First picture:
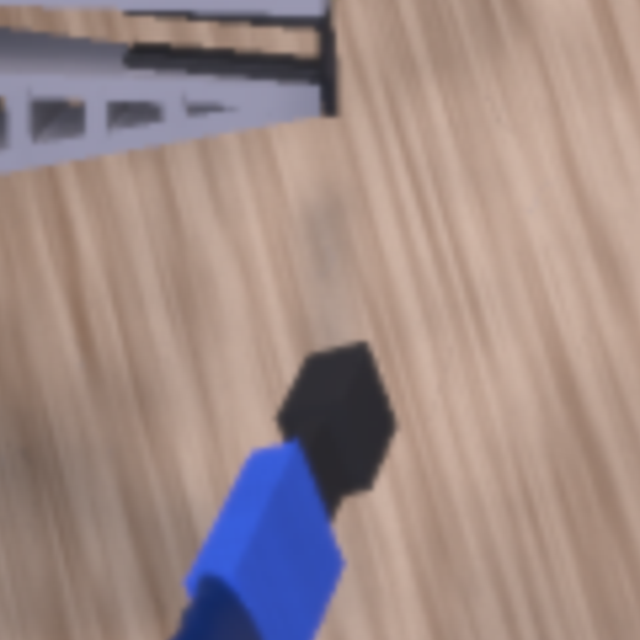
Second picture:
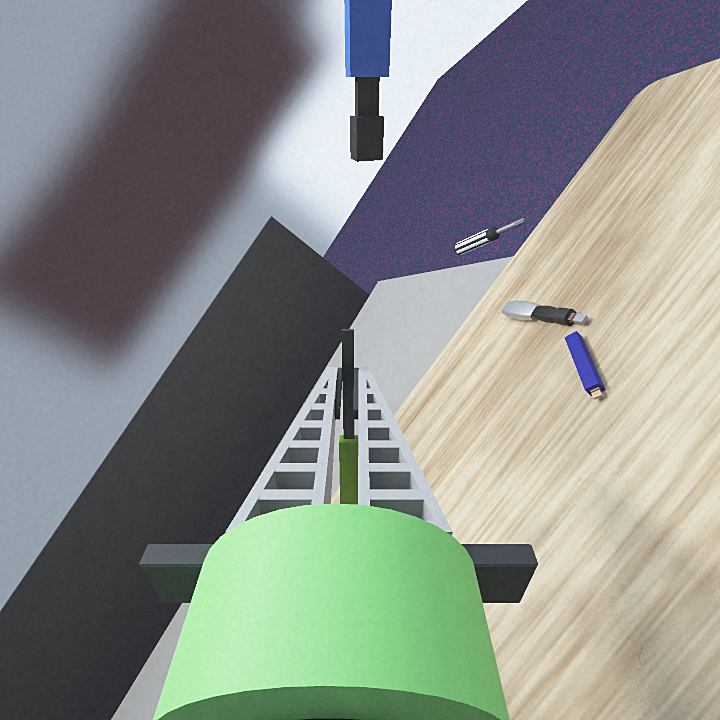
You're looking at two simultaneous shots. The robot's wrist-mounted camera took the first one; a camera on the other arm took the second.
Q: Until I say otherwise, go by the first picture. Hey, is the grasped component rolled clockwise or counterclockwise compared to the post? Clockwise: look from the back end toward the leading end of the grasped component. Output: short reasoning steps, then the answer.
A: Across its leading end, its midline runs from [321, 397] to [384, 382]
Matched to the post, that would run from [319, 386] to [386, 394]
So it's rolled about 21° counterclockwise
=> counterclockwise
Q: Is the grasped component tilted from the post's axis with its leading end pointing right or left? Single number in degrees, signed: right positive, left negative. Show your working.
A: Leading end at [352, 390]
30 mm back along its center line: [287, 533]
If it were straight, that would be at [364, 538]
The difference has a component of 76.9 px left
At about 10.52 px/mm, that's 76.9 / 10.52 = 7.3 mm
Its back end leans asin(7.3 / 30) = 14° that way, so its leading end points right
=> 14
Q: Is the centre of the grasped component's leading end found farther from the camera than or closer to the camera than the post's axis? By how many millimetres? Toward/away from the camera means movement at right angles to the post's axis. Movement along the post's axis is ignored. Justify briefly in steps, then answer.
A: The first picture: leading end at [352, 390], post at [330, 96]
The second picture: leading end at [366, 159], post at [347, 329]
Let g be the gap along the axis, d the offset away from the first picture's camera, and s the offset to the right in the first picture
s ≈ -0.3 mm
In the first picture it looks 29.9 mm out along the axis: 0.34 g + 0.94 d = 29.9
In the second picture it looks 63.0 mm out along the axis: 0.96 g + 0.02 d + 0.29 s = 63.0
Solving: g = 65.5 mm, d = 8.1 mm
=> farther, 8.1 mm
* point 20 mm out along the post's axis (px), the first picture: [335, 156]
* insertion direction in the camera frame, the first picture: [-0.01, -0.60, 0.80]
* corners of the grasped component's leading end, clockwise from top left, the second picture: [349, 158], [375, 157], [383, 160], [356, 162]
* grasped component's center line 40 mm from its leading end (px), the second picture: [367, 19]
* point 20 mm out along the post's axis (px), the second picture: [347, 283]
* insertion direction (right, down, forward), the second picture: [0.00, 0.93, 0.36]
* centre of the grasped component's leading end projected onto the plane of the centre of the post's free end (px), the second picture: [365, 329]
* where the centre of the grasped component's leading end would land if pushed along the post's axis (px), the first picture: [333, 154]
